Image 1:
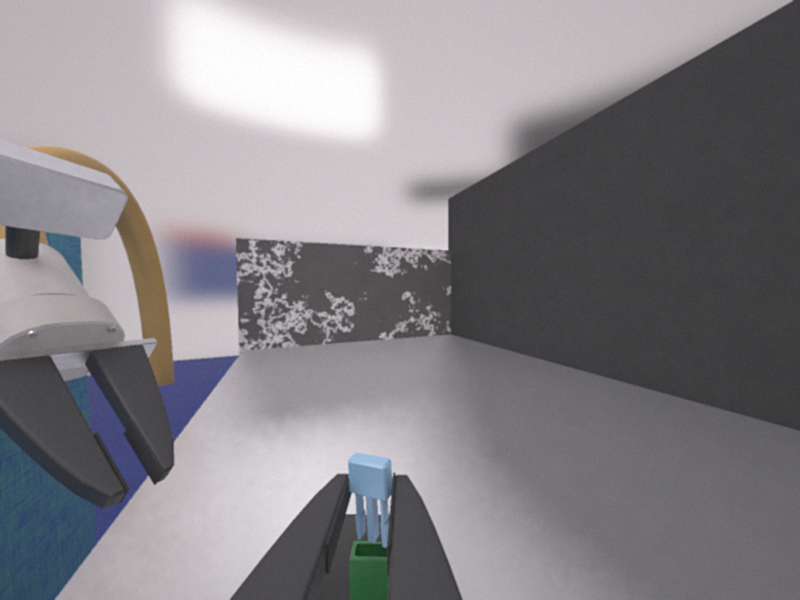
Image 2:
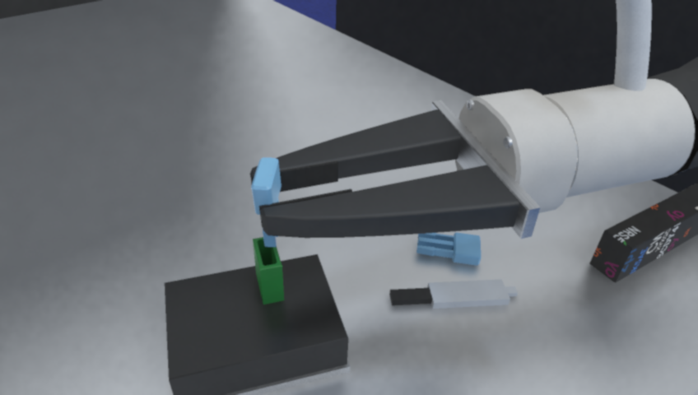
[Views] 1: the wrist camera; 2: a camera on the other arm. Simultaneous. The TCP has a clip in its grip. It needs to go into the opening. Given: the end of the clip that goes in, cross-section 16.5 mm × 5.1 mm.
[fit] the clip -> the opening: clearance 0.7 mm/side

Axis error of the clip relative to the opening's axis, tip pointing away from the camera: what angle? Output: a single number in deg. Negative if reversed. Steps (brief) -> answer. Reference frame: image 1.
If it were straight, the clip would be seen about 47° from end-on
It's seen about 50° from end-on
Its upper end leans 50 - 47 = 3° farther from the camera, so its tip points closer to the camera
So: -3
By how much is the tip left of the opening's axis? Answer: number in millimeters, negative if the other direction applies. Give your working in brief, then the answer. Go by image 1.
Tip at (373, 538), opening at (373, 550)
Gap along the axis ≈ 9.1 mm
Pushed straight in, it lands at (374, 557)
Its miss has a component of 0.2 px right
Scale that way ≈ 2.11 px/mm
Offset = 0.2 / 2.11 = 0.1 mm
So: -0.1
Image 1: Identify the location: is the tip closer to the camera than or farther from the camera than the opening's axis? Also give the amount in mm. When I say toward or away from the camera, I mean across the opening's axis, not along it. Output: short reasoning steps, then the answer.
Image 1: tip at (373, 538), opening at (373, 550)
Image 2: tip at (273, 234), opening at (266, 251)
Let g be the gap along the axis, d the offset away from image 1's camera, and s the offset to the right in image 1
s ≈ 0.1 mm
In image 1 it looks 3.9 mm out along the axis: 0.71 g + 0.7 d = 3.9
In image 2 it looks 3.6 mm across the axis (right is positive): -0.97 d - 0.25 s = 3.6
Solving: g = 9.2 mm, d = -3.7 mm
So: closer, 3.7 mm
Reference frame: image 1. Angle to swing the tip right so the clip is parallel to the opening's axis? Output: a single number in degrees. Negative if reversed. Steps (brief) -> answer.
Tip at (373, 538)
30 mm back along its center line: (370, 474)
If it were straight, that would be at (373, 476)
The difference has a component of 3.2 px left
At about 2.15 px/mm, that's 3.2 / 2.15 = 1.5 mm
Its upper end leans asin(1.5 / 30) = 3° that way, so its tip points right
So: -3
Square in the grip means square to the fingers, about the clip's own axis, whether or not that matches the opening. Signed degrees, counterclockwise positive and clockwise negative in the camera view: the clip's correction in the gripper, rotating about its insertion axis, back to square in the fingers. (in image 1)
21°
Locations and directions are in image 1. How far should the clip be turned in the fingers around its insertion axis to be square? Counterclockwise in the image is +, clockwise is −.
21°
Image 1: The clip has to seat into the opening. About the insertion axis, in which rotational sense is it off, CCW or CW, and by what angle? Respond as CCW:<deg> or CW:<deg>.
CW:21
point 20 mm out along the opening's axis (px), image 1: (373, 509)
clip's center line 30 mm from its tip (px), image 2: (266, 185)
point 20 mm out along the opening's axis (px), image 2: (264, 218)
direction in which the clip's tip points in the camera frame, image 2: [0.00, 0.74, 0.67]
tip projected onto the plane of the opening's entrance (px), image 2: (274, 249)
